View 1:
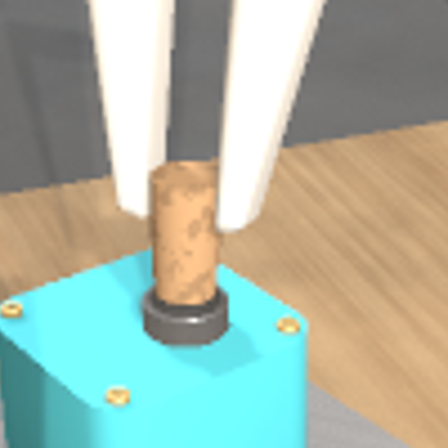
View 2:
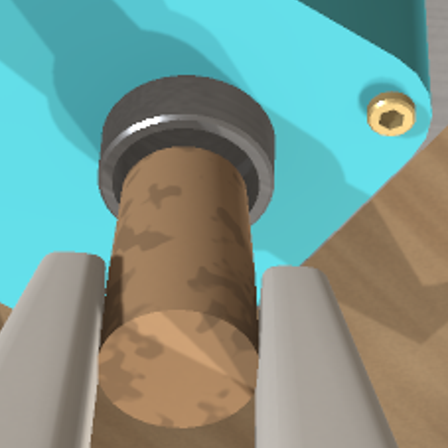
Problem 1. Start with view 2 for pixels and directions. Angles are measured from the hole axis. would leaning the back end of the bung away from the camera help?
yes
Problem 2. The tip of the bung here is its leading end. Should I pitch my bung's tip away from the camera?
No.
